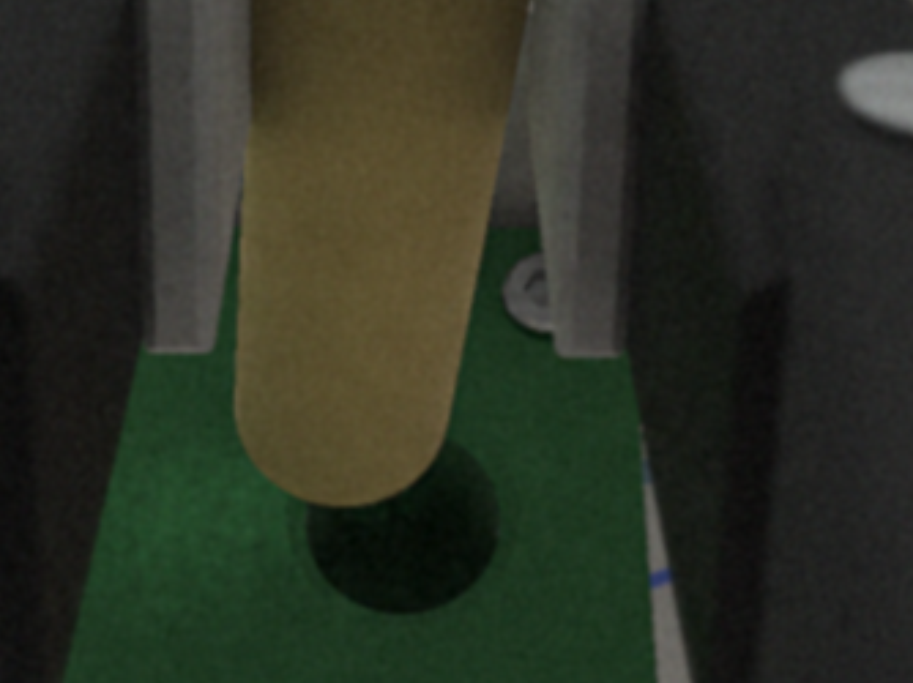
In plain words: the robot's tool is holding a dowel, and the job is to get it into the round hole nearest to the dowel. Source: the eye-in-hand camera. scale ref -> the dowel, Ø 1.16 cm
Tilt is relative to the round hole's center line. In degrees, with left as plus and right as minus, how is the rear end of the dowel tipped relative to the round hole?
-4°
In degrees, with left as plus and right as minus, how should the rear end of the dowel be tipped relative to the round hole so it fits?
+4°
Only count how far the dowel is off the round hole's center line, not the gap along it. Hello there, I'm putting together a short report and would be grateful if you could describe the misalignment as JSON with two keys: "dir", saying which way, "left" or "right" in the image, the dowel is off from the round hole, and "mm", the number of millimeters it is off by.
{"dir": "left", "mm": 3.5}
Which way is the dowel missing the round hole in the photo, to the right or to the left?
It's missing it to the left.
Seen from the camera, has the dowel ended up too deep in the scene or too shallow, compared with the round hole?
Too shallow
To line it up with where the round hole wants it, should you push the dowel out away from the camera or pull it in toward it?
Push out
